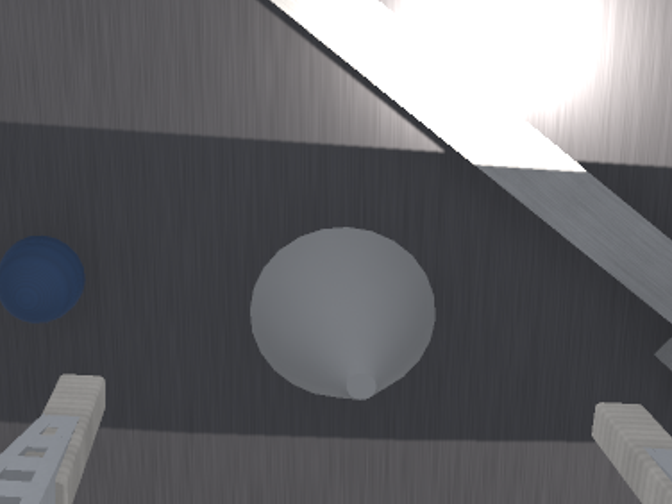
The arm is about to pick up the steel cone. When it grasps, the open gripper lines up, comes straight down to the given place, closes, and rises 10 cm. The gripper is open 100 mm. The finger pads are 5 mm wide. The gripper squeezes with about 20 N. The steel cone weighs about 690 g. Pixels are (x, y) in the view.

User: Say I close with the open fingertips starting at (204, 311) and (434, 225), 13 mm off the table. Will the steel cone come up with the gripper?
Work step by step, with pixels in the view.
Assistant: Way in: clear.
The fingers overlap it by 3 mm from their tips.
They meet a corner or a slope.
That's too steep for friction to hold.
Answer: No
